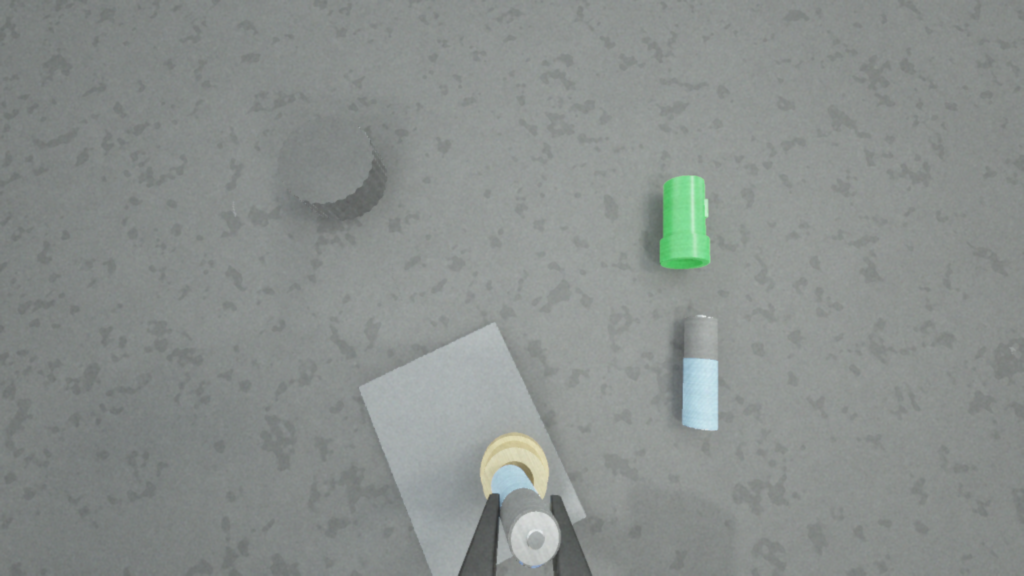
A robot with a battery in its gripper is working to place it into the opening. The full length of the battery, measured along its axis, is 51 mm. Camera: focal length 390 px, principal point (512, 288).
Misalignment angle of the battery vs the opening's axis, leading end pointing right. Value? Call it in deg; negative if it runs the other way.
-8

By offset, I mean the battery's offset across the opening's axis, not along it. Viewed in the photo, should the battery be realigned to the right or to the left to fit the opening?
Right

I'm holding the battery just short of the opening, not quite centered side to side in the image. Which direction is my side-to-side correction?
Rightward.

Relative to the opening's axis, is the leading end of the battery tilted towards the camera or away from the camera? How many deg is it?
Away, 1 degree
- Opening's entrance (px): (514, 481)
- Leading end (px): (509, 484)
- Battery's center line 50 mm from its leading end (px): (535, 538)
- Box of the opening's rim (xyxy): [495, 461, 534, 502]
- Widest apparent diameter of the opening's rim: 42 px
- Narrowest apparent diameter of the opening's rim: 38 px
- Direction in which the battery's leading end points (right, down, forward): [-0.14, 0.20, 0.97]
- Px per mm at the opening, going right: 2.5
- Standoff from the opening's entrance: 3.0 mm
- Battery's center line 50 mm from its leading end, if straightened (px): (508, 542)
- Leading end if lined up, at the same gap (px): (514, 483)
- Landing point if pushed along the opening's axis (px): (509, 482)
